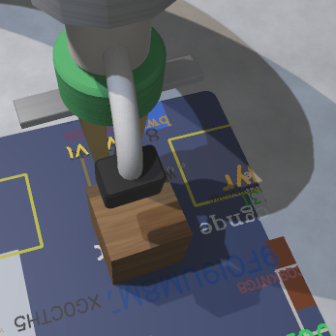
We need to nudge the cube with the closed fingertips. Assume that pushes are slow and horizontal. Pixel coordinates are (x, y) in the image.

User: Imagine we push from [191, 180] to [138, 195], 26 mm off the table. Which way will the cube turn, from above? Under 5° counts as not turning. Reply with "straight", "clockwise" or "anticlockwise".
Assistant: anticlockwise
